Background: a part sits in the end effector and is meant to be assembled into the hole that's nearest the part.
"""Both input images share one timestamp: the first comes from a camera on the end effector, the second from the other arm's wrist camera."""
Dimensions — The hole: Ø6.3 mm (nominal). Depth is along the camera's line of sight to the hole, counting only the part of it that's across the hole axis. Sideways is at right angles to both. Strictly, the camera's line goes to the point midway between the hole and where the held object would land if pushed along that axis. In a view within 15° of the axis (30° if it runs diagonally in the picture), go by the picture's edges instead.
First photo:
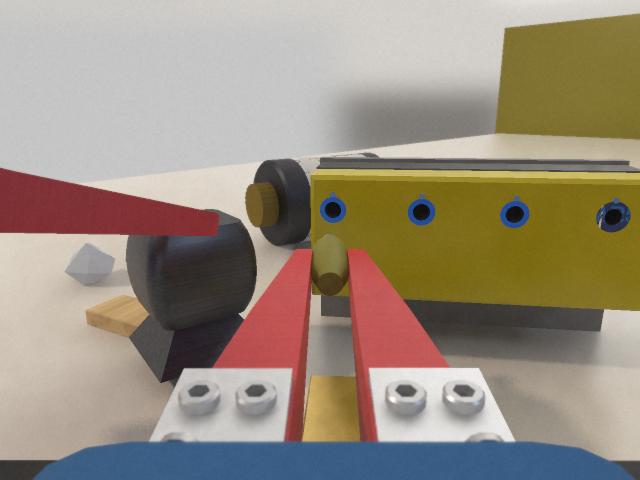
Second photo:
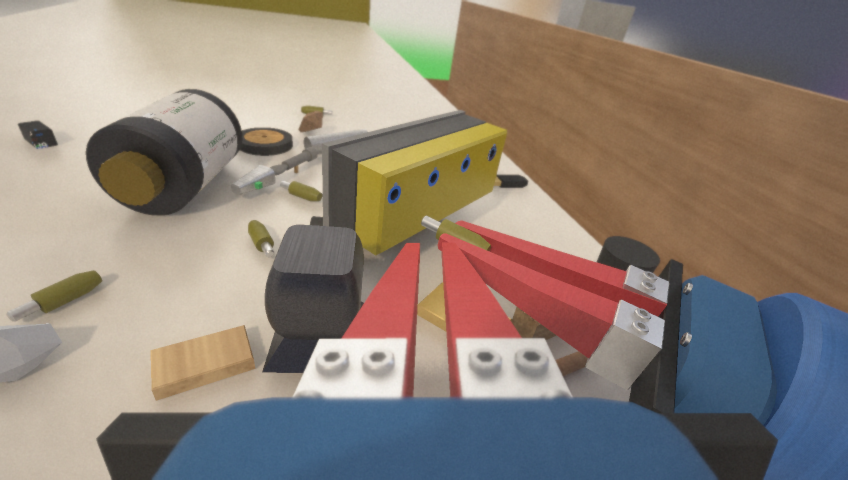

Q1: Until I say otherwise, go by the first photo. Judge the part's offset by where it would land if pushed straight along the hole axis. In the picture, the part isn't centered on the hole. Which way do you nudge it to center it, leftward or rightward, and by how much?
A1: Leftward, 4.1 mm
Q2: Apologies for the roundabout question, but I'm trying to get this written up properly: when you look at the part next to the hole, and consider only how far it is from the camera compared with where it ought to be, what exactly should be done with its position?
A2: Move it closer to the camera
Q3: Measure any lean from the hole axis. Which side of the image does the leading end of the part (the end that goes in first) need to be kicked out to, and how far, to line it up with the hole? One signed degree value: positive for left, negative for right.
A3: -8°
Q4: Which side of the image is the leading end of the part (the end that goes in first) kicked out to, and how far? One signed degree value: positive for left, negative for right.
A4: 8°
